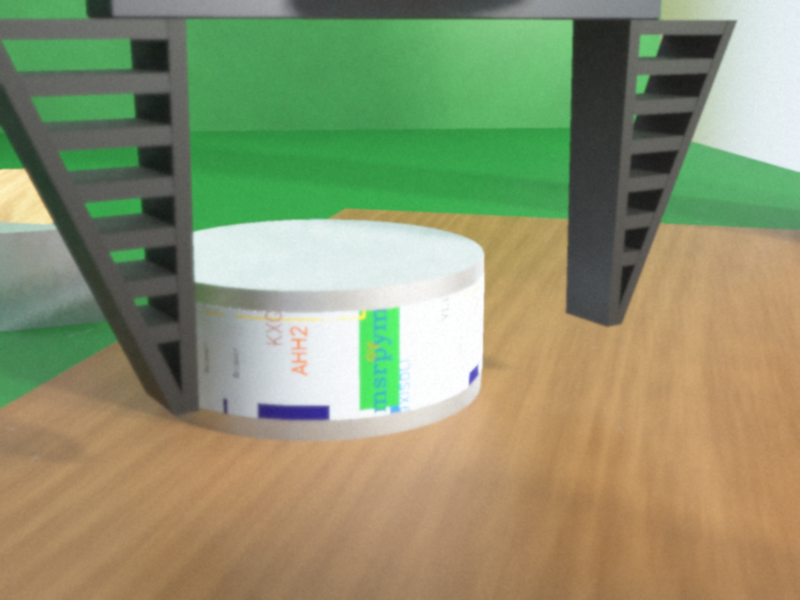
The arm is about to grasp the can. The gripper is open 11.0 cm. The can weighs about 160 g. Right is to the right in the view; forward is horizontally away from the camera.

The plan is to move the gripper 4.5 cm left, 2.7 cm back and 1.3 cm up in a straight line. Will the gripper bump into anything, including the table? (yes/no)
yes
